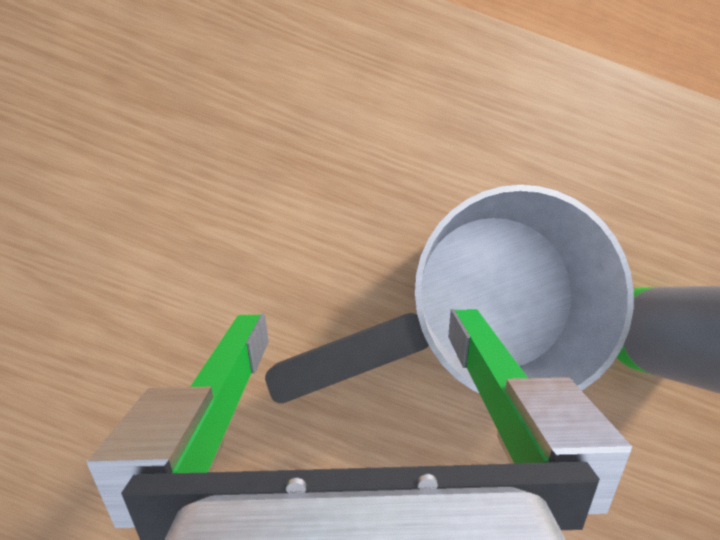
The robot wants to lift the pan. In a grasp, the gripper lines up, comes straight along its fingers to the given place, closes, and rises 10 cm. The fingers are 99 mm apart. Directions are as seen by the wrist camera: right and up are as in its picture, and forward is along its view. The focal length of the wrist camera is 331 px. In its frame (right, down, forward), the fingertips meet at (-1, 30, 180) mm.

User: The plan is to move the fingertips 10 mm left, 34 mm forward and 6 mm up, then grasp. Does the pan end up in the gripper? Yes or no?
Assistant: No

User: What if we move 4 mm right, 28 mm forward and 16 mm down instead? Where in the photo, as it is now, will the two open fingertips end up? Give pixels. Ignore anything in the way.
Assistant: (286, 345) and (444, 341)

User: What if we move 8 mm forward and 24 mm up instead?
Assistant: (271, 281) and (445, 277)
